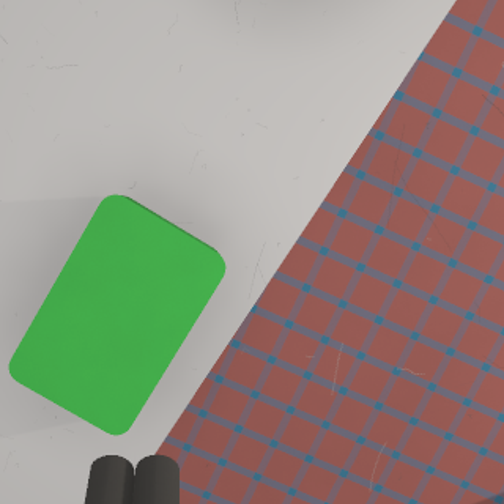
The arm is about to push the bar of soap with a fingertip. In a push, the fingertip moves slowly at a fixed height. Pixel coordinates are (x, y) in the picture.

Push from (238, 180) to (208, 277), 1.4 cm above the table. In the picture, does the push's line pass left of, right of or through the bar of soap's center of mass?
Right of it

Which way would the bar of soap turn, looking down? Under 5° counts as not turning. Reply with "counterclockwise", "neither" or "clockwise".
clockwise
